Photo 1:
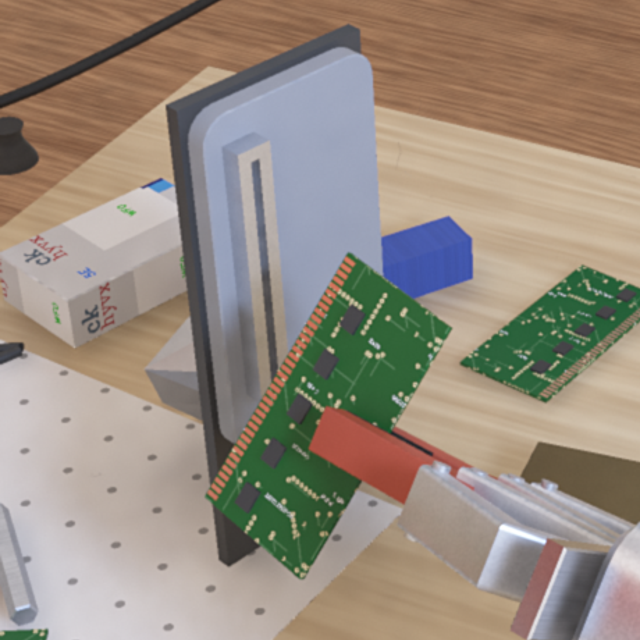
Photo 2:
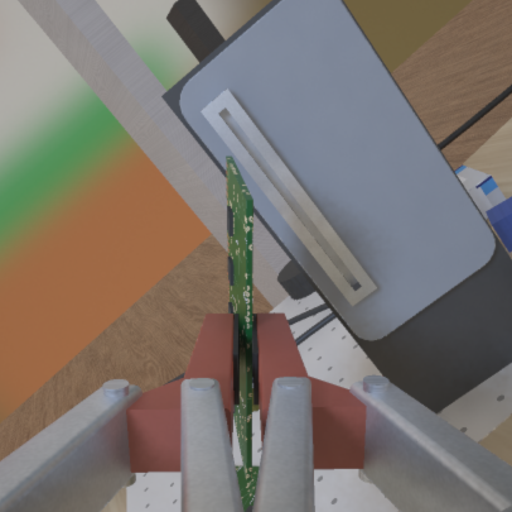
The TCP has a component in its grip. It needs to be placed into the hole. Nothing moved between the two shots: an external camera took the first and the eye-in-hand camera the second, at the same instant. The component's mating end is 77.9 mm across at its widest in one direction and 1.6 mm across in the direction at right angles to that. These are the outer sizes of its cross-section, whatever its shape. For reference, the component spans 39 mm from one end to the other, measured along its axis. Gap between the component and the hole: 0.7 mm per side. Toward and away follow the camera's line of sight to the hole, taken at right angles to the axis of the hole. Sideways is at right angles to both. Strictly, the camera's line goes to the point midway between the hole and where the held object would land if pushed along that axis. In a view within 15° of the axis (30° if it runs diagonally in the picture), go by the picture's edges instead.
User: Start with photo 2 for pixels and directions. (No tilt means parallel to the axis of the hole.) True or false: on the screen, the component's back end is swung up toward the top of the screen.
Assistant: False

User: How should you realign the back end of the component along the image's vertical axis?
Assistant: Tilt it up

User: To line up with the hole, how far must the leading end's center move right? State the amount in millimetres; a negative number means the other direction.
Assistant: +23.1

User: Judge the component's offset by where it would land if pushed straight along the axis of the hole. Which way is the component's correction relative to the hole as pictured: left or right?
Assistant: Right

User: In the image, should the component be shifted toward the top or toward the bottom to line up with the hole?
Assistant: Toward the top

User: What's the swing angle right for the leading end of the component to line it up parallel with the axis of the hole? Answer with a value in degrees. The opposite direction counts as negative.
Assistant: +5

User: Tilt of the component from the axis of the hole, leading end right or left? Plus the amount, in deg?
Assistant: 5° left

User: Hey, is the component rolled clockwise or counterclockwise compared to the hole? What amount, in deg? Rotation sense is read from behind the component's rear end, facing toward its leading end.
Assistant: 38° clockwise

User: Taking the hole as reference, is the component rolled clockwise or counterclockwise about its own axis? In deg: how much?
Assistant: 38° clockwise
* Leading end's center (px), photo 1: [277, 374]
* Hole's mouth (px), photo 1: [265, 276]
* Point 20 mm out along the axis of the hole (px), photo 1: [311, 303]
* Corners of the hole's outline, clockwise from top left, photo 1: [251, 163], [259, 159], [279, 381], [271, 386]
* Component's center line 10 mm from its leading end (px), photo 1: [301, 394]
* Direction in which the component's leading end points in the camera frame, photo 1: [-0.76, -0.49, 0.44]
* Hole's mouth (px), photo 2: [294, 204]
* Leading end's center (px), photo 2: [230, 288]
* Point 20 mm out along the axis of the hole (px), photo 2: [301, 216]
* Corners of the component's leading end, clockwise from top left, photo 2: [226, 162], [231, 162], [234, 392], [229, 392]
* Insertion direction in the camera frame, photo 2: [-0.05, -0.35, 0.94]
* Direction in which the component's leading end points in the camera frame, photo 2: [-0.14, -0.46, 0.88]
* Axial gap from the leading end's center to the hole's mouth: 38.9 mm
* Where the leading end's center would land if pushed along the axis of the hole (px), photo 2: [228, 253]
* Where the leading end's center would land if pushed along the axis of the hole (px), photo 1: [185, 317]
